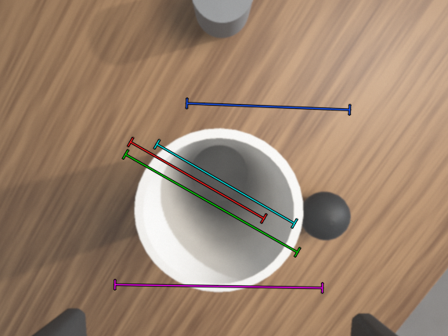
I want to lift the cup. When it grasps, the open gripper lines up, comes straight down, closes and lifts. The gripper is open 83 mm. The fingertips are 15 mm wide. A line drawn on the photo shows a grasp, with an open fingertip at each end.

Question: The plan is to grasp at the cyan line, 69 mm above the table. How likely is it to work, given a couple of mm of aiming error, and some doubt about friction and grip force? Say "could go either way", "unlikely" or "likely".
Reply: likely
